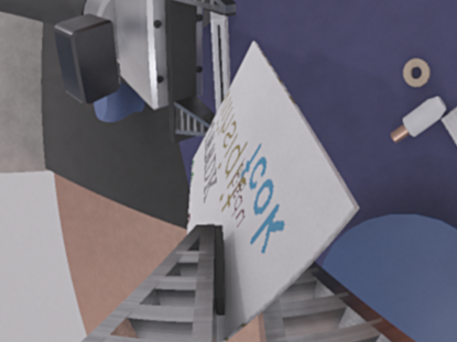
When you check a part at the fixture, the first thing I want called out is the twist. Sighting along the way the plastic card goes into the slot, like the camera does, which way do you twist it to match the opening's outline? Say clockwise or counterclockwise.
counterclockwise
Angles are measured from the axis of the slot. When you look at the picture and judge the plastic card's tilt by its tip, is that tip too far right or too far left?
The tip is too far left.
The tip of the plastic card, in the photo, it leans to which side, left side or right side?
left
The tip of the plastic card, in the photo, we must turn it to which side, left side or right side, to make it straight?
right
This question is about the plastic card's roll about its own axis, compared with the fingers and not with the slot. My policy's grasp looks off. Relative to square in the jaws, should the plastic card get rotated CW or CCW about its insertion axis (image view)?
CCW
